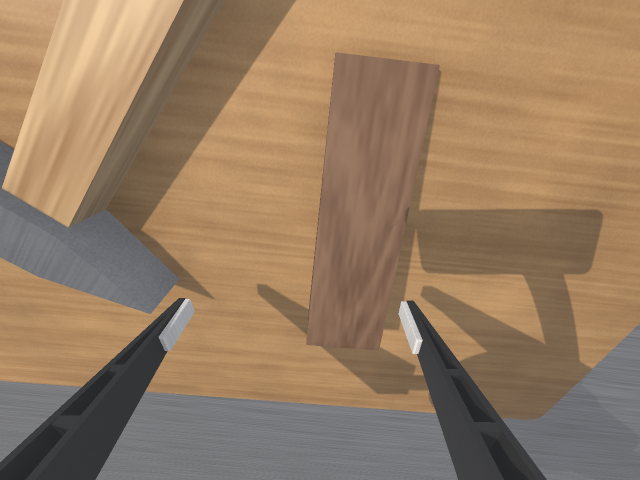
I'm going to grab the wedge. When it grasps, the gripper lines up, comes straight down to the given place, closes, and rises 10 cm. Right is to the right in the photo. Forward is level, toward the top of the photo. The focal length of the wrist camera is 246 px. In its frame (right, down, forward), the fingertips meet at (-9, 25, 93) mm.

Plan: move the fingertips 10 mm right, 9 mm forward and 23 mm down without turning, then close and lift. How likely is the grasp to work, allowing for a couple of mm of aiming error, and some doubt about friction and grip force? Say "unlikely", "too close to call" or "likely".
likely

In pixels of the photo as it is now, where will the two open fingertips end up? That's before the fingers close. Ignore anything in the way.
(235, 252) and (412, 254)

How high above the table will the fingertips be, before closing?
7 mm

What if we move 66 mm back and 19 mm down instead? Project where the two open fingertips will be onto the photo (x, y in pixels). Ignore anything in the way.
(237, 367) and (372, 369)

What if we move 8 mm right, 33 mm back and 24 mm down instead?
(245, 319) and (393, 320)
